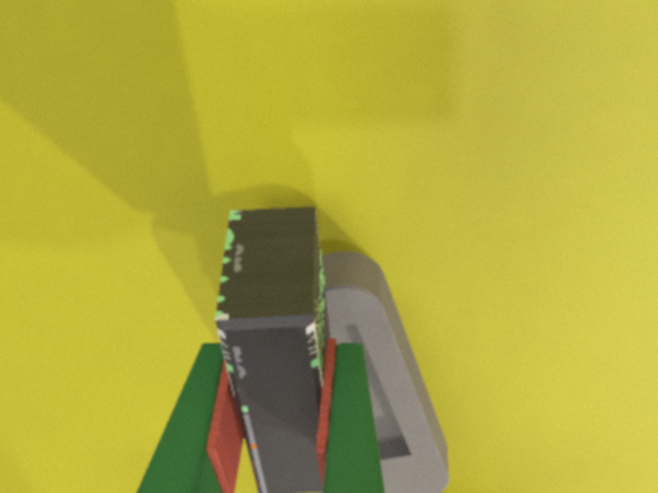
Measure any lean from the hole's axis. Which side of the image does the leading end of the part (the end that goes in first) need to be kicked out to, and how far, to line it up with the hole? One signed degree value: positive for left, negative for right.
-3°
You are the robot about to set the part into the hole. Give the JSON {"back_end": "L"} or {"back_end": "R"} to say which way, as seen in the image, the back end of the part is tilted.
{"back_end": "R"}
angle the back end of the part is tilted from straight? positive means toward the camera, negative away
+2°
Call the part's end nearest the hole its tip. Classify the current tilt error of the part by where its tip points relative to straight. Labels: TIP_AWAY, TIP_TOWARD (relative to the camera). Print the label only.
TIP_AWAY
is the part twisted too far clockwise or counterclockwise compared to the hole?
clockwise
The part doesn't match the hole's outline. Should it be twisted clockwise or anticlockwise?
anticlockwise
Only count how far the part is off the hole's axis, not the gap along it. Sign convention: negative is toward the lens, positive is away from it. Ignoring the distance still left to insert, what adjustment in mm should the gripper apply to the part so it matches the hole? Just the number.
30.6
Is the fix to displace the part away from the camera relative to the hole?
Yes
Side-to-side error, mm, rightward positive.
-12.5 mm
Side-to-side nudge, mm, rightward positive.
12.5 mm
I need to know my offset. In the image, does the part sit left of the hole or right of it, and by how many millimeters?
Left of it, 12.5 mm
